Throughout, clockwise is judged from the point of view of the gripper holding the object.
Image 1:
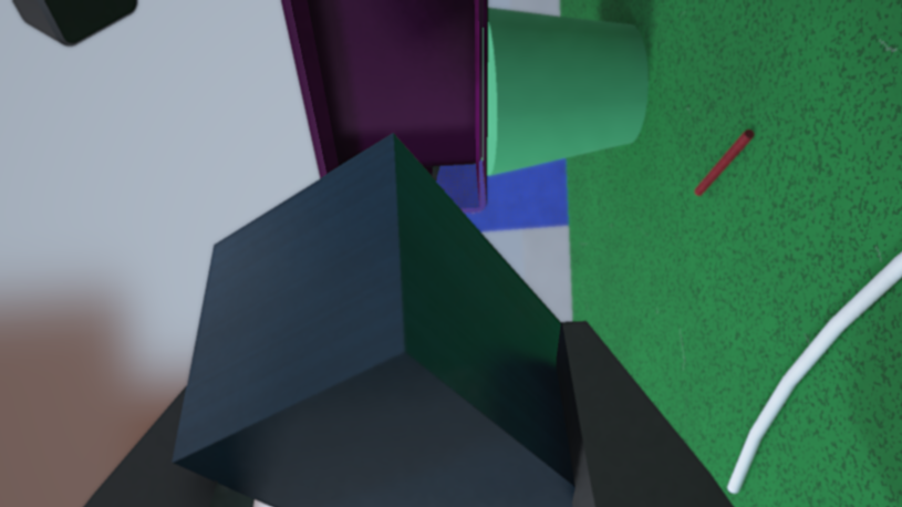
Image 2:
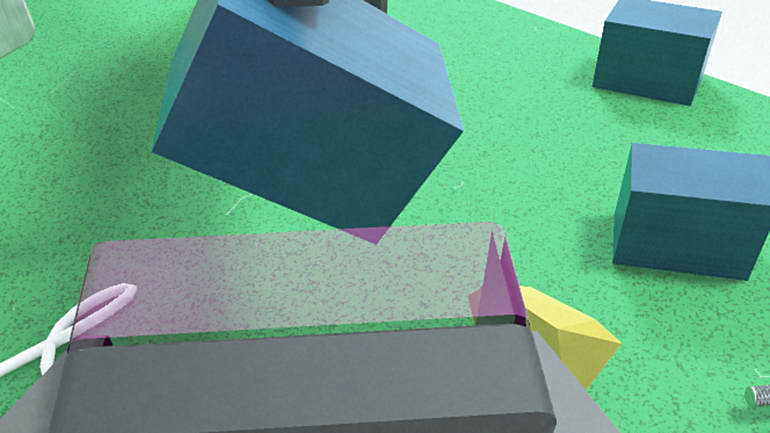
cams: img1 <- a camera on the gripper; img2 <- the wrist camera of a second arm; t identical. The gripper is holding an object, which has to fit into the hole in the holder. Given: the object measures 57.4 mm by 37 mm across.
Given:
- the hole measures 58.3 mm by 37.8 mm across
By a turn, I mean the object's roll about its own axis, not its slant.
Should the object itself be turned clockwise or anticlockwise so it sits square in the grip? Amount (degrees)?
31.3° clockwise

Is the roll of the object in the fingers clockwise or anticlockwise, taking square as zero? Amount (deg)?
31.3° anticlockwise
